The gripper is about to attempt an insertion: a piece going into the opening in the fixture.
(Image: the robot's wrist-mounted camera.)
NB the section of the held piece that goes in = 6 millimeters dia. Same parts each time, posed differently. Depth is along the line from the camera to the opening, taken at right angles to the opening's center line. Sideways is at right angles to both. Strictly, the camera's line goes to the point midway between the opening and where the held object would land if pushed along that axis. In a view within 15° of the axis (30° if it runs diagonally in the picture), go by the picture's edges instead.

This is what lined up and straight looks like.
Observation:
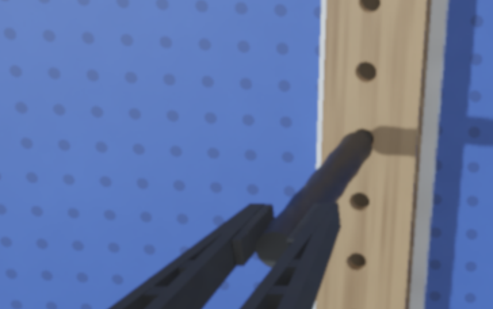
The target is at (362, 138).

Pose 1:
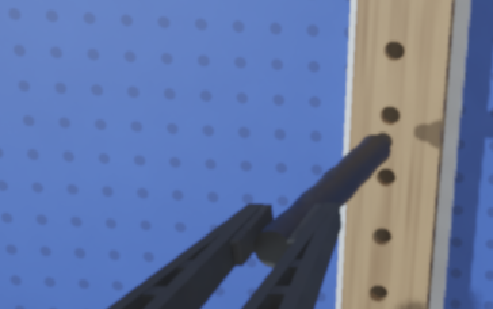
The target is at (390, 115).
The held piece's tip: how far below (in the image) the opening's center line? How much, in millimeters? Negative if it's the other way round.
4.8
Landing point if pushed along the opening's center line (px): (392, 129)

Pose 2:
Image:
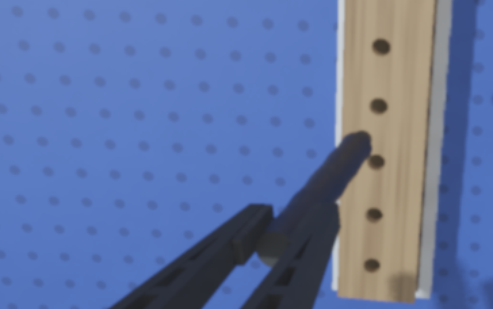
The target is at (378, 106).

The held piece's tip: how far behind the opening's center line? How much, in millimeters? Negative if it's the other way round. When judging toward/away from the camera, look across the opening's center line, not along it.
-0.8
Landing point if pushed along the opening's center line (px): (382, 106)

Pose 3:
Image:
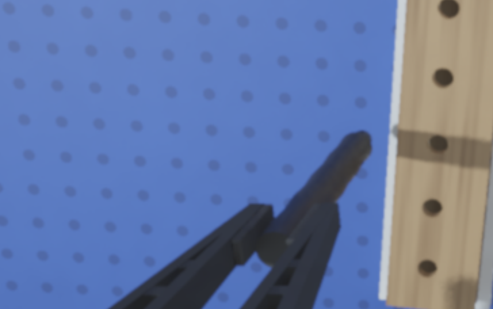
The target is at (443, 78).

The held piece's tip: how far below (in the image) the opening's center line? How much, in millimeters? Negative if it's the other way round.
19.6
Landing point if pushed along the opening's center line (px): (363, 138)

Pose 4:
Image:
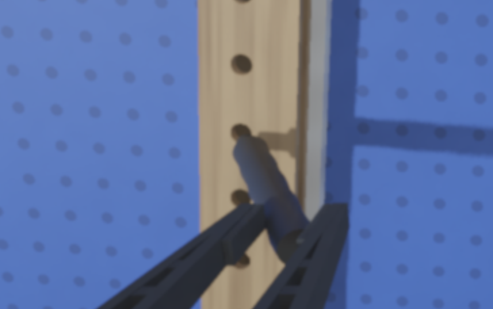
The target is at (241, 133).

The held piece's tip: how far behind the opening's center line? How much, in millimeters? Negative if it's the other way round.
-1.2
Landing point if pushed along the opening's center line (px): (251, 139)

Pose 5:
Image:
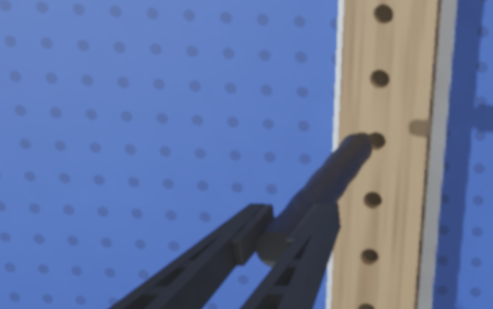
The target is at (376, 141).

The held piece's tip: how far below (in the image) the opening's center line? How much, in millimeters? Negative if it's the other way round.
-5.8
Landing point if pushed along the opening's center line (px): (375, 125)

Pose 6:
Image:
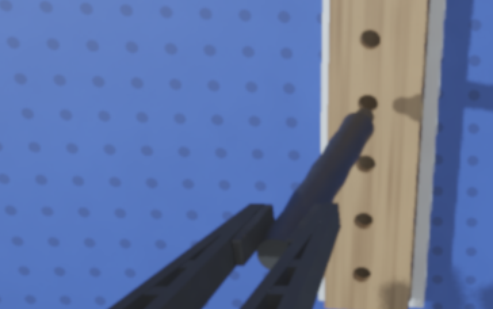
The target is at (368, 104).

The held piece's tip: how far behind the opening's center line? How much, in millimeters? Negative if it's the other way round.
-0.7
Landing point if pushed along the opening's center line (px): (371, 103)

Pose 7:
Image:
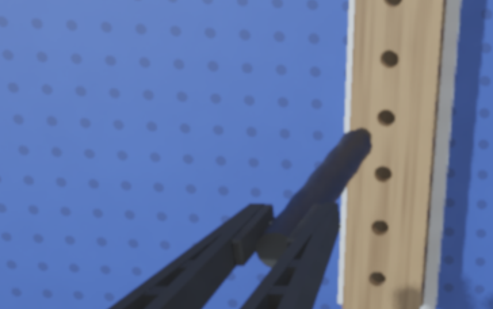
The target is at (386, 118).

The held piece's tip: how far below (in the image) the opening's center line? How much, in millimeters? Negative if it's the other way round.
-4.6
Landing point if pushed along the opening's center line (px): (385, 106)
